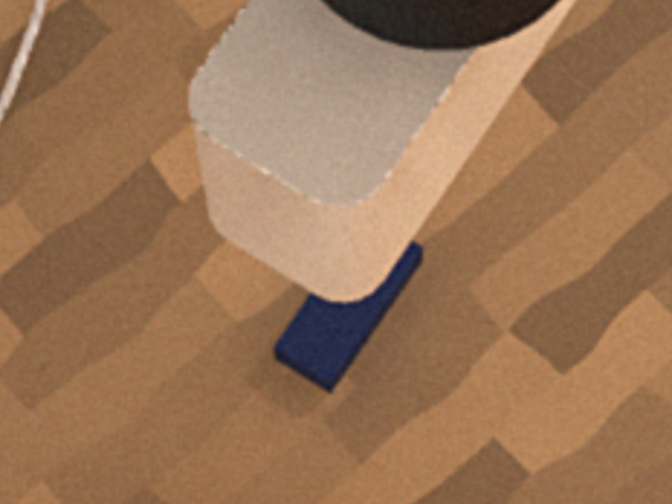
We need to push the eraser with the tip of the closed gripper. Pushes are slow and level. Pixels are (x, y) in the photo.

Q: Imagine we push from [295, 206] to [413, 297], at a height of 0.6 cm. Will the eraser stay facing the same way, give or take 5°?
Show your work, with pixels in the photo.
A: In the photo, it goes mostly right.
The center of mass is at [349, 303].
The push's line passes above the center of mass.
Pushing right, above the center of mass, turns it clockwise.
Answer: No
